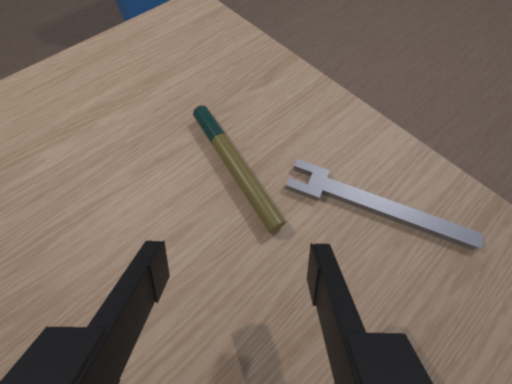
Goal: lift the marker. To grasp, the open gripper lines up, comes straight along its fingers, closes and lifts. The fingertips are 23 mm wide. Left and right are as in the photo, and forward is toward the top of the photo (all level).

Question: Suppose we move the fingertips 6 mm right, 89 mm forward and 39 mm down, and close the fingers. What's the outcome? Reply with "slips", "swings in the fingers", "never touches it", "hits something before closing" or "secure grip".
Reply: never touches it

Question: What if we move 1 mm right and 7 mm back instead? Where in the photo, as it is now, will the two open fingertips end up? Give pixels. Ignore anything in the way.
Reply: [168, 271] and [311, 274]

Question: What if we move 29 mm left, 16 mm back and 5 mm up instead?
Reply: [99, 289] and [252, 292]

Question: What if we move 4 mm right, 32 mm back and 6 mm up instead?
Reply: [162, 326] and [325, 330]

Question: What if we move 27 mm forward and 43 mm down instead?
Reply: [190, 234] and [294, 235]
